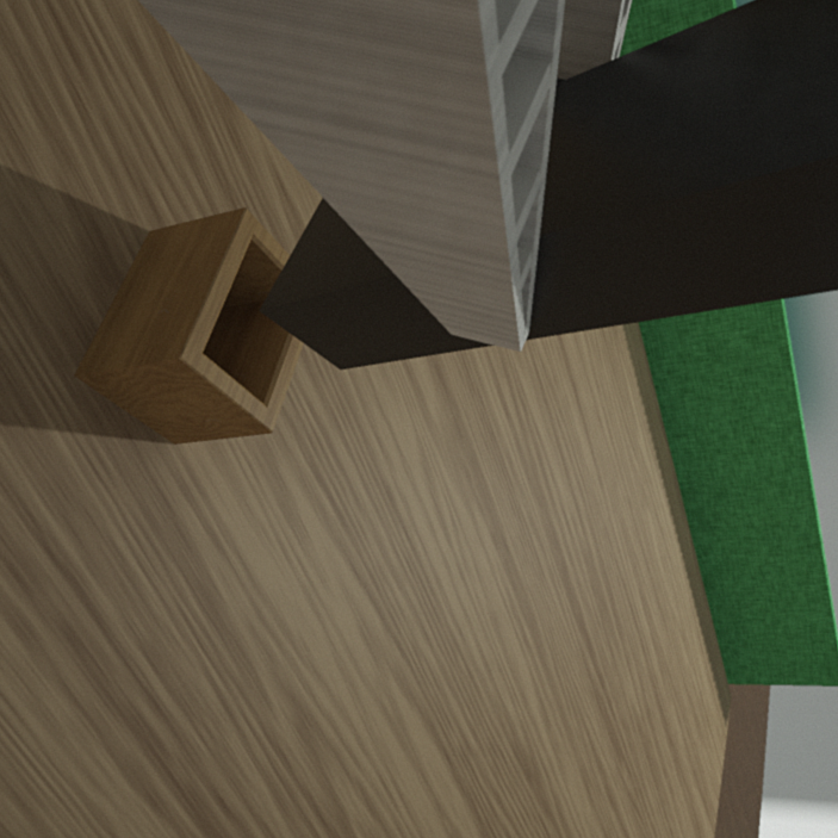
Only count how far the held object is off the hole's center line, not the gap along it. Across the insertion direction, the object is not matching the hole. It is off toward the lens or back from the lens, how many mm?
Toward the lens, 21.0 mm.

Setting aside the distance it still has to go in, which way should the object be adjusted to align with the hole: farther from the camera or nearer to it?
Farther

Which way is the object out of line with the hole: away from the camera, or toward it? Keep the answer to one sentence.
It is out of line toward the camera.

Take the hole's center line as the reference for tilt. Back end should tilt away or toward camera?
away

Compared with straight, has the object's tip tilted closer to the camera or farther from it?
Farther from the camera.

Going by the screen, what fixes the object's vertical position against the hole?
Bring it lower

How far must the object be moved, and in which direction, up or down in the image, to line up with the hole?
7.8 mm down

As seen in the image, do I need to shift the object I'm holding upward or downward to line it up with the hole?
downward
